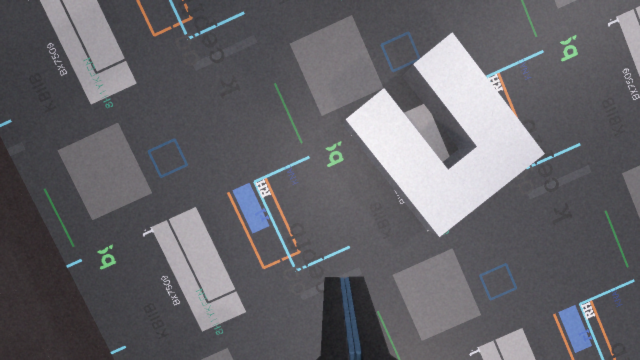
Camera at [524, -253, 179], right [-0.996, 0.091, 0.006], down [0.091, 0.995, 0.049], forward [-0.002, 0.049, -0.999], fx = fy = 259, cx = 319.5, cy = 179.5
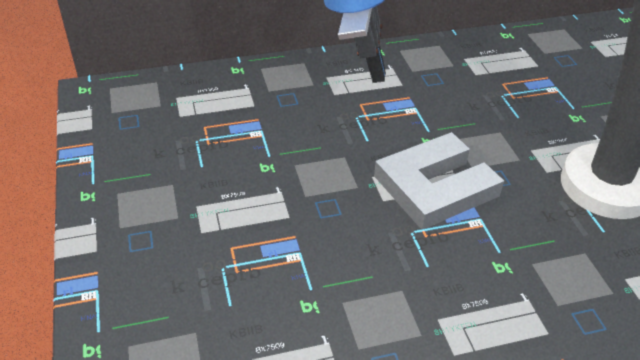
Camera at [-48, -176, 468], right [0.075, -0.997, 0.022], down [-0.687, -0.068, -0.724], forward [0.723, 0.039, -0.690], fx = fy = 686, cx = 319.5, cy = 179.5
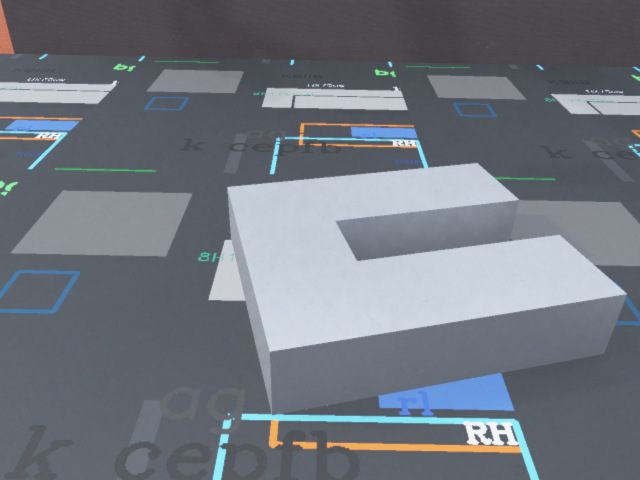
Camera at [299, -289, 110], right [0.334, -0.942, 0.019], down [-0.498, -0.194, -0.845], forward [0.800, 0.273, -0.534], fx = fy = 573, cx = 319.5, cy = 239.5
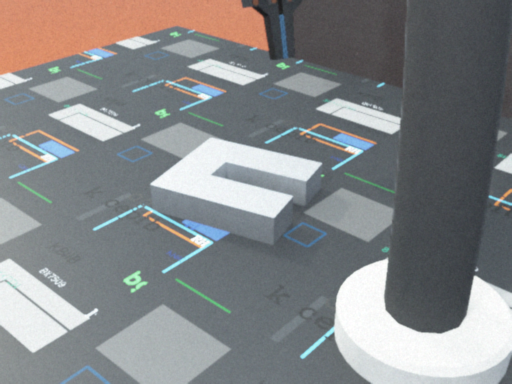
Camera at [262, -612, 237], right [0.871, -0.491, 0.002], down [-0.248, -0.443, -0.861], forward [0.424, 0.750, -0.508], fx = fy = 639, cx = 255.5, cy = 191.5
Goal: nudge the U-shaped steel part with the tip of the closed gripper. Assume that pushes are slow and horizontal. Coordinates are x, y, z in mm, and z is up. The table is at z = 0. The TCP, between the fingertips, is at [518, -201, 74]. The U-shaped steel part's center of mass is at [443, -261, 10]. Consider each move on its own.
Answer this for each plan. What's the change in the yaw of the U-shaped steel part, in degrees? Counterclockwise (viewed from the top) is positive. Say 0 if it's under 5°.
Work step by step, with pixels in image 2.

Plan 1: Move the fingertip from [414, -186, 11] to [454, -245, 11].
Center of mass: [434, 179]
Path: [356, 194] to [417, 170]
Looking along the push, its line passes 18 mm left of the center of mass.
Pushing on the left turns it clockwise.
Answer: -23

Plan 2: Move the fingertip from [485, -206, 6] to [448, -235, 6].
Center of mass: [434, 179]
Path: [377, 150] to [407, 177]
Looking along the push, its line passes 17 mm right of the center of mass.
Pushing on the right turns it counterclockwise.
Answer: 15

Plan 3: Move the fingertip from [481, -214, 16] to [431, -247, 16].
Center of mass: [434, 179]
Path: [386, 146] to [421, 183]
Looking along the push, its line passes 18 mm right of the center of mass.
Pushing on the right turns it counterclockwise.
Answer: 29

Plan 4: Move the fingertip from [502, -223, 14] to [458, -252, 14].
Center of mass: [434, 179]
Path: [395, 135] to [424, 165]
Looking along the push, its line passes 1 mm left of the center of mass.
That leaves almost no lever to turn it.
Answer: 0

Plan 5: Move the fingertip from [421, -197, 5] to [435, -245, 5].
Center of mass: [434, 179]
Path: [367, 194] to [417, 187]
Looking along the push, its line passes 2 mm right of the center of mass.
That leaves almost no lever to turn it.
Answer: 0

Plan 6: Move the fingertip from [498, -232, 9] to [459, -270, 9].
Center of mass: [434, 179]
Path: [403, 141] to [442, 169]
Looking along the push, its line passes 17 mm left of the center of mass.
Pushing on the left turns it clockwise.
Answer: -21
